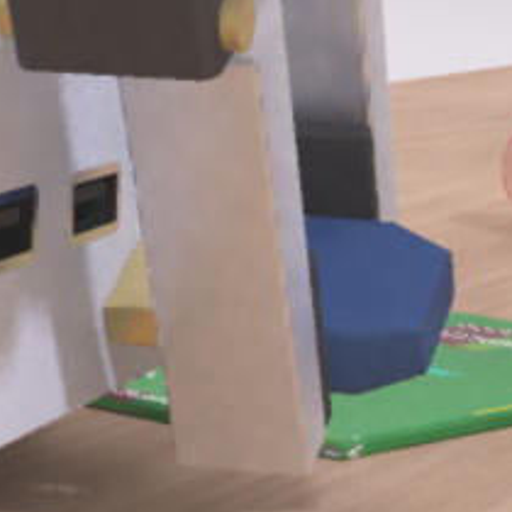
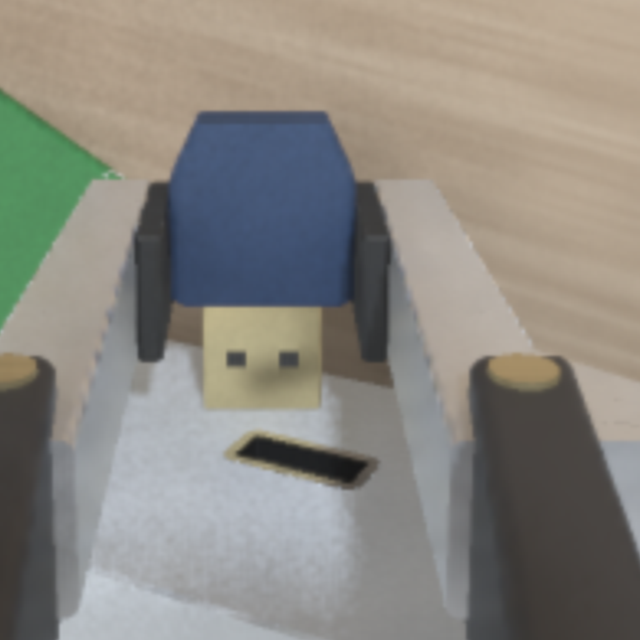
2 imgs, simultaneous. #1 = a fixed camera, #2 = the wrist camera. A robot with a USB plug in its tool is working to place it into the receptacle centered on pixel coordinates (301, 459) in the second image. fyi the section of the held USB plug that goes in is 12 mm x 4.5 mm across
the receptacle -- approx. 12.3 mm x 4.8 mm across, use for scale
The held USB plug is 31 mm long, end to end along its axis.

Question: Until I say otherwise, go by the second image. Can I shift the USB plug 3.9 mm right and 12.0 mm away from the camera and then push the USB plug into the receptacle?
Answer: No. That move goes the wrong way. Turn the USB plug 27 deg clockwise, as seen from its tail end. Shift the USB plug 3.9 mm right and 12.0 mm toward the camera. Then push it straight in.
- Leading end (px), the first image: (124, 288)
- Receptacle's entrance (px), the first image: (95, 203)
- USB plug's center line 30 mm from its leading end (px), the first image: (431, 311)
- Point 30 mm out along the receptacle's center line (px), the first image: (412, 225)
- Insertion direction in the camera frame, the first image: [-0.98, -0.05, 0.20]
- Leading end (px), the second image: (262, 401)
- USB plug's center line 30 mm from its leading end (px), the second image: (262, 123)
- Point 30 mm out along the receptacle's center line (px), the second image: (303, 156)
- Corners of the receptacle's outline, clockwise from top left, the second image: (233, 455), (256, 434), (370, 462), (350, 485)
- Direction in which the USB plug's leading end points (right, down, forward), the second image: [0.00, 0.98, 0.20]
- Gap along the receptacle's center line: 0.2 mm
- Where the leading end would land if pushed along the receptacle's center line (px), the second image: (262, 402)
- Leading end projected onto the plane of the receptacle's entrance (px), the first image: (122, 288)

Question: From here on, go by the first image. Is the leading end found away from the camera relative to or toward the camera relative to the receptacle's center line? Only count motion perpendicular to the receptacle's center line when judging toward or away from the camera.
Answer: Away

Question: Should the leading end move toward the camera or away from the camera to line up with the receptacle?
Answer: Toward
